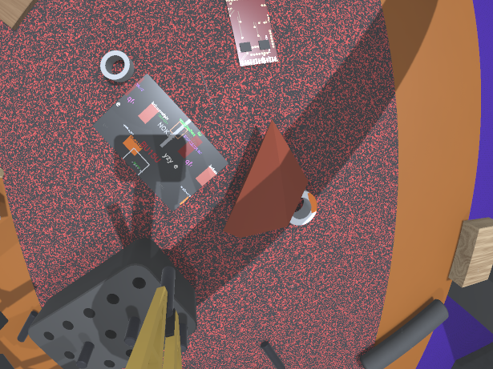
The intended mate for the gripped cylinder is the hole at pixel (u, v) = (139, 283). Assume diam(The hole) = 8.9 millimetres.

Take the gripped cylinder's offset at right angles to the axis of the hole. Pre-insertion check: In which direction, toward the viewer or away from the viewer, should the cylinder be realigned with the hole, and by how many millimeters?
Away from the viewer, 12.9 mm
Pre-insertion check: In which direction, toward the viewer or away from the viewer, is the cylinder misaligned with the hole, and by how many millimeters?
Toward the viewer, 12.9 mm
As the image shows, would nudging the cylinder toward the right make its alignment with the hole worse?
Yes
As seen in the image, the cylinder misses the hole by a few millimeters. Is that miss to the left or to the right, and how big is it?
To the right, 17.5 mm
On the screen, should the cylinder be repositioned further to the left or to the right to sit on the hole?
It should be repositioned further to the left.
